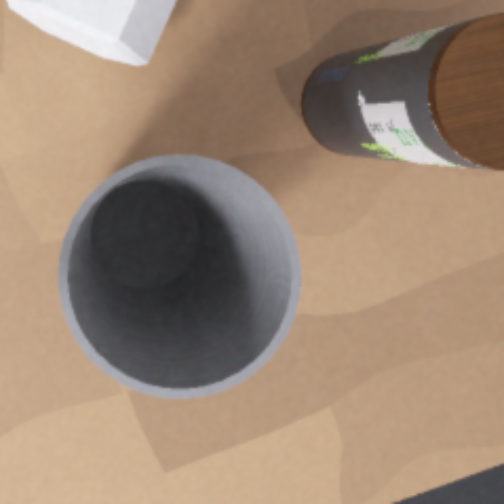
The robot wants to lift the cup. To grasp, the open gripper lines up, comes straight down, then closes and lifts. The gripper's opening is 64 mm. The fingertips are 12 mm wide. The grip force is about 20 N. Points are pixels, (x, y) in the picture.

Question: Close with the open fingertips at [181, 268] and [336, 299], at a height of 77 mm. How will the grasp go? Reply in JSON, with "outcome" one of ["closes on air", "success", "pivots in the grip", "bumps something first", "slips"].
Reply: {"outcome": "success"}
